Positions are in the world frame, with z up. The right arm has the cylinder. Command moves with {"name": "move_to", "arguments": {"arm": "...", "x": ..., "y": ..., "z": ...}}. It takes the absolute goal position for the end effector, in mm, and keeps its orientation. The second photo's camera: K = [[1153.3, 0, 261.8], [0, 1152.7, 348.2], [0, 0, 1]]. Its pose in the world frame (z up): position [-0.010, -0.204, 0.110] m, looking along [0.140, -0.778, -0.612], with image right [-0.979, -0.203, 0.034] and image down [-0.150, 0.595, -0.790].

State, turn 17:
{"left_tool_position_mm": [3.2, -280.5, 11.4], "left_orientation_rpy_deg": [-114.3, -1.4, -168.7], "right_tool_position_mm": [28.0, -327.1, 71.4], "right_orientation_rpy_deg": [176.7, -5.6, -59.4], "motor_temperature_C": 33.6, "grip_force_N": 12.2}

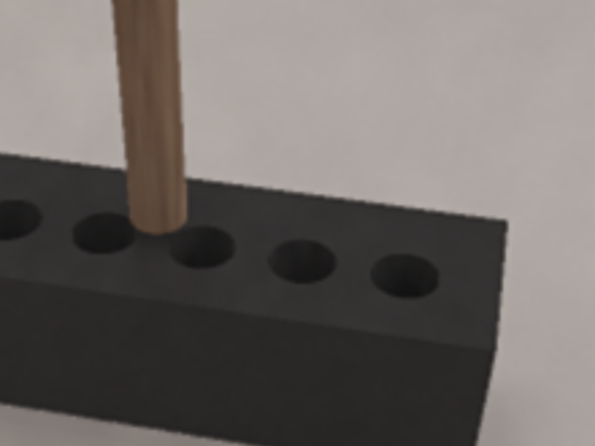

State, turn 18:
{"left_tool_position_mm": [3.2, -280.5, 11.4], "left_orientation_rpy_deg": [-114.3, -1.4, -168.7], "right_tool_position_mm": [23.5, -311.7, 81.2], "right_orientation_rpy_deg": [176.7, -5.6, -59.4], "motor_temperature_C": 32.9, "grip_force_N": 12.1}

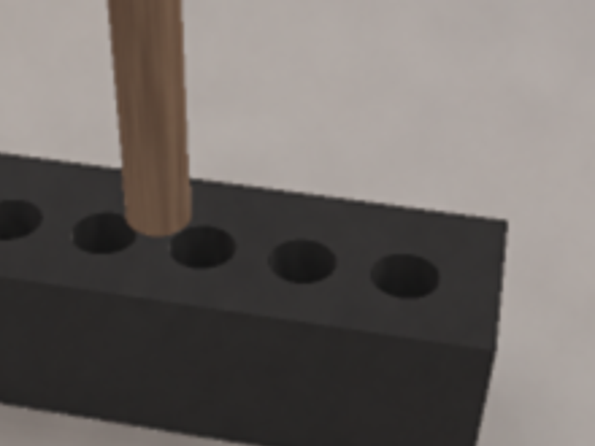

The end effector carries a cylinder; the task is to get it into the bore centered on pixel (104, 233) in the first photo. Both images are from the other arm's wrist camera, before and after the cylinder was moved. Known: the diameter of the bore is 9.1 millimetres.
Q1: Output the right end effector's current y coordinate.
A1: -311.7
